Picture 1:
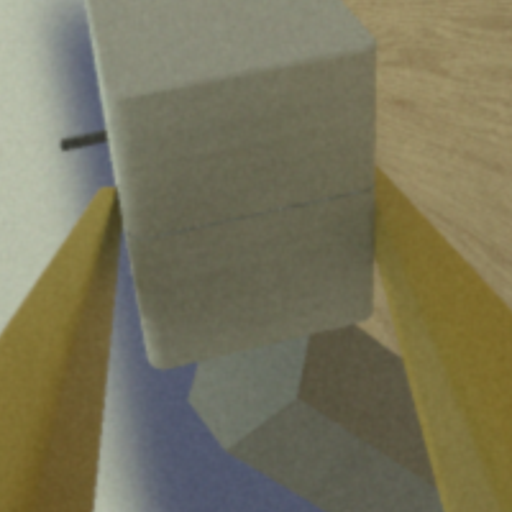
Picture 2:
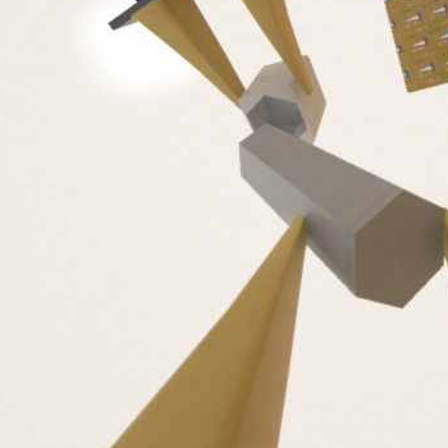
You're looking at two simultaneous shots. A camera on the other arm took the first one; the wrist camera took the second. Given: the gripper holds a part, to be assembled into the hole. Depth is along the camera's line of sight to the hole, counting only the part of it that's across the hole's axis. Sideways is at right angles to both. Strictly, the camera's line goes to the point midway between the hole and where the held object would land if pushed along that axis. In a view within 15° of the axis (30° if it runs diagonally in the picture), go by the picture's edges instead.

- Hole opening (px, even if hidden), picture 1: (232, 247)
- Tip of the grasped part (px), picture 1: (250, 350)
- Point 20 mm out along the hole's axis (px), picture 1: (239, 324)
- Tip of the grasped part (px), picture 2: (268, 155)
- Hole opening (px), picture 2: (276, 122)
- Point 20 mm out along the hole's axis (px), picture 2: (268, 139)
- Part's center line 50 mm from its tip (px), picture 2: (303, 180)
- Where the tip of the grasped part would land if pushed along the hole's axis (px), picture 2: (282, 125)
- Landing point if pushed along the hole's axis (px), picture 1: (240, 232)
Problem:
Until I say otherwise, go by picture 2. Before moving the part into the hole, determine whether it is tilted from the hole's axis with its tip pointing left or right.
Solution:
Left
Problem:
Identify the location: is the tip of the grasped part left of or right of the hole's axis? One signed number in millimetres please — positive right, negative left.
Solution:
3.8
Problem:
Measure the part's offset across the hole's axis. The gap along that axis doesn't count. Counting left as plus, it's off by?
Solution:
-3.8 mm
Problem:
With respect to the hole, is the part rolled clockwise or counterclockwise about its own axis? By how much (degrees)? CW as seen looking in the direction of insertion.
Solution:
Clockwise, 21°
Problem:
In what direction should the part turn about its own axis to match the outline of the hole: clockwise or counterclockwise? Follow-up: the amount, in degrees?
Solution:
Counterclockwise, 21°
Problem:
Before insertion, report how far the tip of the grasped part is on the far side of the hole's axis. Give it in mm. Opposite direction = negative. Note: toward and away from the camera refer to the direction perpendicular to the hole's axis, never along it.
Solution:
0.7
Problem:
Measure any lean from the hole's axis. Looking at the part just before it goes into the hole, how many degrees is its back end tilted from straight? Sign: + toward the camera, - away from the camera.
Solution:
+37°
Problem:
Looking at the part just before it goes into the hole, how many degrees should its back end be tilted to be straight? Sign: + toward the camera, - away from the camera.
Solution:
-37°
